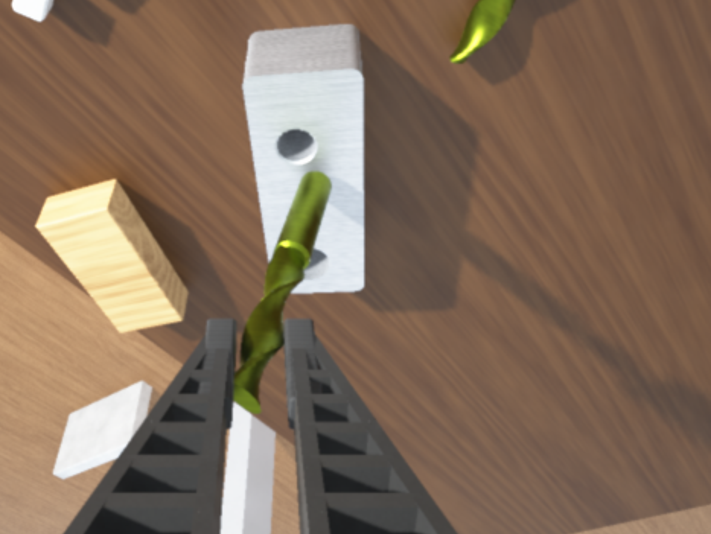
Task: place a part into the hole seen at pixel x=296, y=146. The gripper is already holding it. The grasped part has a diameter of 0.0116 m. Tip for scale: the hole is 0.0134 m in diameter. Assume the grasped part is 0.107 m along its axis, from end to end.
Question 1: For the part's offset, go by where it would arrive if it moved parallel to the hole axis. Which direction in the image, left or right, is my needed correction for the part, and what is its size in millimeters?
Left, 7.3 mm
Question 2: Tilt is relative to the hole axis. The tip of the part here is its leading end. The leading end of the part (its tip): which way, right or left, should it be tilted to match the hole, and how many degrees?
Left, 9°
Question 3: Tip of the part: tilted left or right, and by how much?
Right by 9°
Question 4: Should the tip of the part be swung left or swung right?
It should be swung left.
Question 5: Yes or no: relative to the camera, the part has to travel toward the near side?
Yes
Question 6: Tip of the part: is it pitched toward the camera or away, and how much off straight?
Away, 10°
